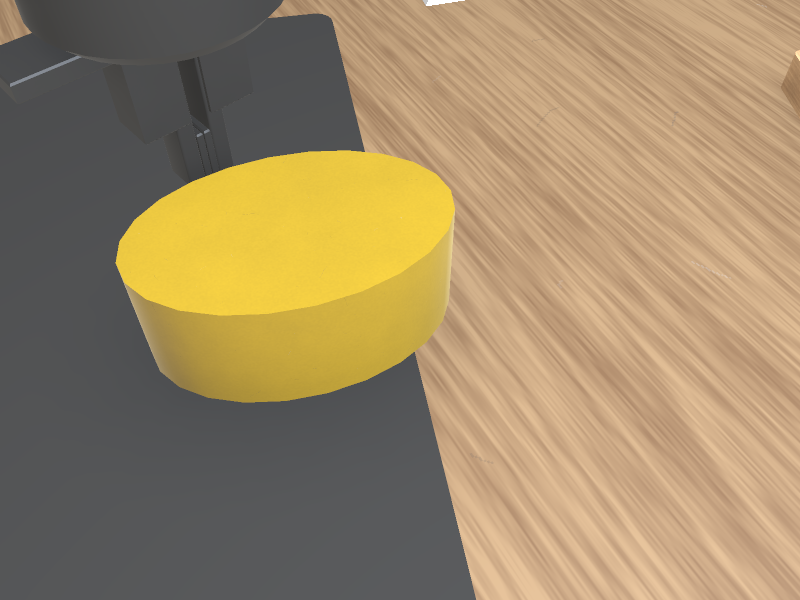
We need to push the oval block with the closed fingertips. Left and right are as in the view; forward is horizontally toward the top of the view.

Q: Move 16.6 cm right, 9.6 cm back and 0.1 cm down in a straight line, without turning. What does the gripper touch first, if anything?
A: The oval block
